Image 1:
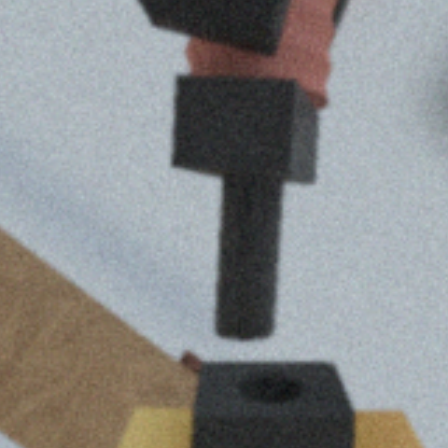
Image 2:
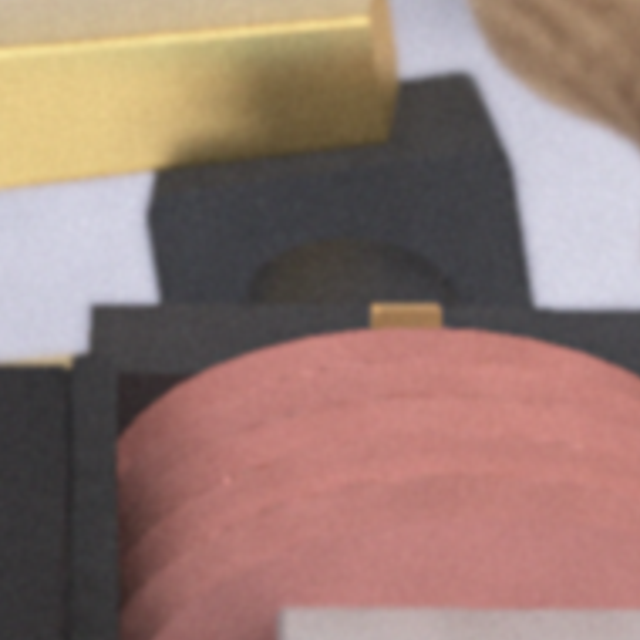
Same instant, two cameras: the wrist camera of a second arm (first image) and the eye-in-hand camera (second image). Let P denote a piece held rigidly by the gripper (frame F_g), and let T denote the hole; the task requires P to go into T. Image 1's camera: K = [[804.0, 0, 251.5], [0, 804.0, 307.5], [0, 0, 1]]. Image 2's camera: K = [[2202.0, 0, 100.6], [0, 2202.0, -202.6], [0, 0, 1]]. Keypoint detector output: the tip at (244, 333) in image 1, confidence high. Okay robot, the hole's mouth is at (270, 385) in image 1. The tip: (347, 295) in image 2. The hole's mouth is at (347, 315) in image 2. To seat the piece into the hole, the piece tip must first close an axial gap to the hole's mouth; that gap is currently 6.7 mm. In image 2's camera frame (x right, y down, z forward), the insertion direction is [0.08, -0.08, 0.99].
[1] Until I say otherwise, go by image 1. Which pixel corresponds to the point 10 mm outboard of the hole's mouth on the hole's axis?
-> (272, 308)
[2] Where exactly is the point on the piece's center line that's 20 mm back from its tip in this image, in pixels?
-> (254, 171)
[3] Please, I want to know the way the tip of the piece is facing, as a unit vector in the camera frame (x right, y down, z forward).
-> [-0.06, 0.99, 0.12]
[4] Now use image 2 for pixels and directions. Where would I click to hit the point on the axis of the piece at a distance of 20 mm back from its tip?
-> (391, 428)
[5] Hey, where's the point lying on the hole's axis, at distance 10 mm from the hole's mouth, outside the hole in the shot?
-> (352, 369)
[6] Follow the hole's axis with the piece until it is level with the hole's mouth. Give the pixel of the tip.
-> (343, 262)
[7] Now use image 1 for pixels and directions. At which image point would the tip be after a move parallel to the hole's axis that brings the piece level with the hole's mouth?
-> (243, 385)
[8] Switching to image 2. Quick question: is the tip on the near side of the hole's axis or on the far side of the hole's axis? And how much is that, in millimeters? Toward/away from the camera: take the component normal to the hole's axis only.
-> 3.4 mm to the near side
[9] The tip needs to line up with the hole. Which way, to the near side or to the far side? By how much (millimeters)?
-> 3.4 mm to the far side
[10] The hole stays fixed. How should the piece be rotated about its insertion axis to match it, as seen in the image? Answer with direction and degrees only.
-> counterclockwise 10.1 degrees
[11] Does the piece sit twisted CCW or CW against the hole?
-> It sits twisted 10.1° CW.
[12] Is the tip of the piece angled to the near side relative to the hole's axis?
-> yes
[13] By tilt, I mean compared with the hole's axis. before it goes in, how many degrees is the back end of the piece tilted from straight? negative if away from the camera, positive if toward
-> -2.6°
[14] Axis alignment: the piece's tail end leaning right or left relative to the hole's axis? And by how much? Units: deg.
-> 4.5° right
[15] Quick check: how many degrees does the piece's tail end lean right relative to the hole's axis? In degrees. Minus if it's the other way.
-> 4.5
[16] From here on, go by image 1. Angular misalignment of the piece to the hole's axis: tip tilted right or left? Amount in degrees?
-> 2.7° left
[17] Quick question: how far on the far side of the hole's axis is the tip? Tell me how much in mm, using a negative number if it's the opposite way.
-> 0.2
